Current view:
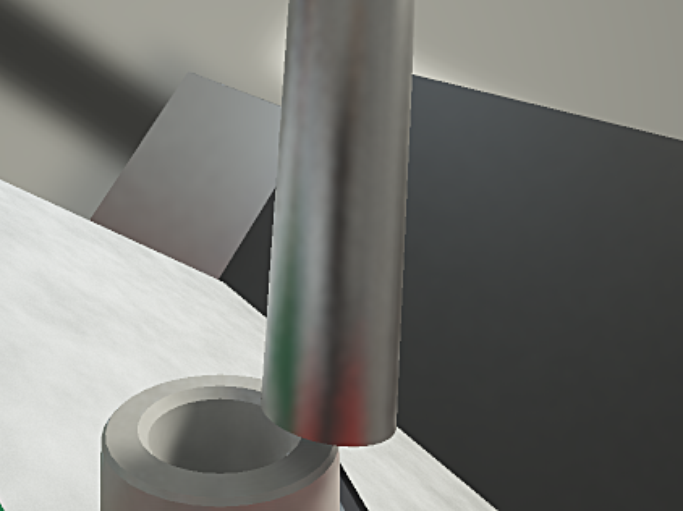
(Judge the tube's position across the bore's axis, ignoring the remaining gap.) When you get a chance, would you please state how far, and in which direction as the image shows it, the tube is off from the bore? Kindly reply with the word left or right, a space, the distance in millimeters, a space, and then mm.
right 9.7 mm
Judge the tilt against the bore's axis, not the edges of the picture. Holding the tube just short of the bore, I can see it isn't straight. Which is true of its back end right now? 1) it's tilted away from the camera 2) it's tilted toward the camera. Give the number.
1
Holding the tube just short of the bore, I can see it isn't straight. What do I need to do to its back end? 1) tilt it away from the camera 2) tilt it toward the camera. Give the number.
2
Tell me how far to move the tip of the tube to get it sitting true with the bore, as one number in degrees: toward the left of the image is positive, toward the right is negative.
-4.4°
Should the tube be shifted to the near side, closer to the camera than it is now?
No
